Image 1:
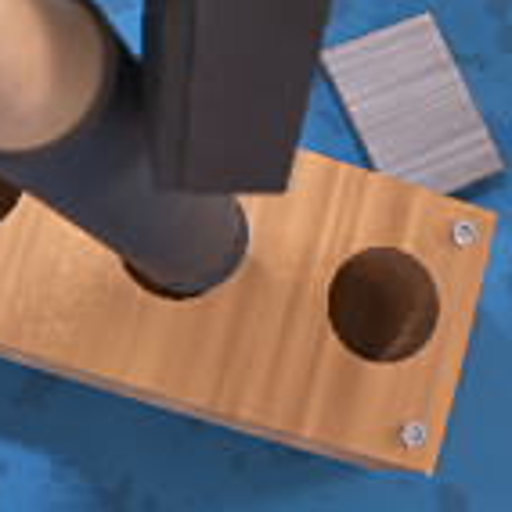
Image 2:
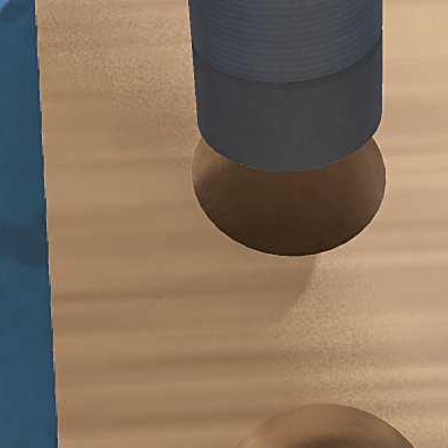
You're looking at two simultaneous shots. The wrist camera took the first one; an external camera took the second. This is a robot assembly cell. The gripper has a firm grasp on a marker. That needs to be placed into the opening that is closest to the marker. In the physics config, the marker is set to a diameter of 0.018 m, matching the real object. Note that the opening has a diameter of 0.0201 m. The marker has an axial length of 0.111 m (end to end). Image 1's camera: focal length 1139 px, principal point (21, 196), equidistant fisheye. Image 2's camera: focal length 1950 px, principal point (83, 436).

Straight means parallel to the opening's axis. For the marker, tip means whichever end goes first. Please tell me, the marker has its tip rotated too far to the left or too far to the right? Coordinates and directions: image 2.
Too far to the right.
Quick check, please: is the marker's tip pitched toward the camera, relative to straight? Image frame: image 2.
Yes
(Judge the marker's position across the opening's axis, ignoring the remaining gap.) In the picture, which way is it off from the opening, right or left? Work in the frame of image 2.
left
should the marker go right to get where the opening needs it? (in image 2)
yes
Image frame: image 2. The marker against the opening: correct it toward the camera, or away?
away
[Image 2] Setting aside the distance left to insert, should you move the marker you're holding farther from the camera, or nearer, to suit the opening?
Farther
